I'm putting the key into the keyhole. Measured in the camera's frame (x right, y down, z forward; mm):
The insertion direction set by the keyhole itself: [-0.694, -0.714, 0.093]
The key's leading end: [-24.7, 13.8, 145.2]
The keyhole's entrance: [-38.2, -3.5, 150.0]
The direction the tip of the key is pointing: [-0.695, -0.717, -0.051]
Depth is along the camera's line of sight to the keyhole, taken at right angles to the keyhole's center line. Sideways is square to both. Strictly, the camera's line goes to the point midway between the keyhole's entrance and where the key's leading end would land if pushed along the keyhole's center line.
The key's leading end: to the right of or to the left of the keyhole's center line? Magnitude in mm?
3 mm left
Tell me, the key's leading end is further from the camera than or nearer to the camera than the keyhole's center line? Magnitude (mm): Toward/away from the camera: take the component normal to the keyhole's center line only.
2 mm nearer
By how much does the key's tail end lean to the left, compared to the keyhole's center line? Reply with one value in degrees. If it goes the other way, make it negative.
-1
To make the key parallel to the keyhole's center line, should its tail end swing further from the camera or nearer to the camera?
nearer
